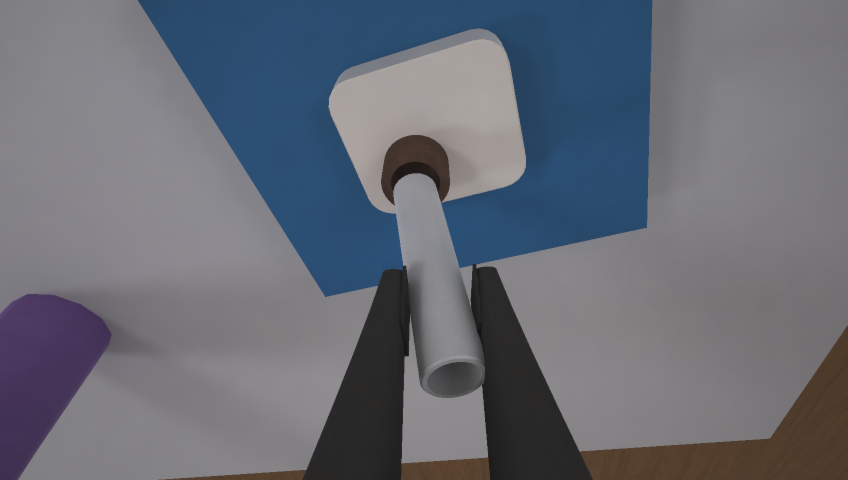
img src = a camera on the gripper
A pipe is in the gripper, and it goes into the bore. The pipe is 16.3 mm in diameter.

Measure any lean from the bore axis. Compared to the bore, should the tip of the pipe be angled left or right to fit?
Right.
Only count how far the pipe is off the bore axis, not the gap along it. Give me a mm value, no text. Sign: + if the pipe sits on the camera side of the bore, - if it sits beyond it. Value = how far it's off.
-1
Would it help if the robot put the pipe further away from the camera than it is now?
No
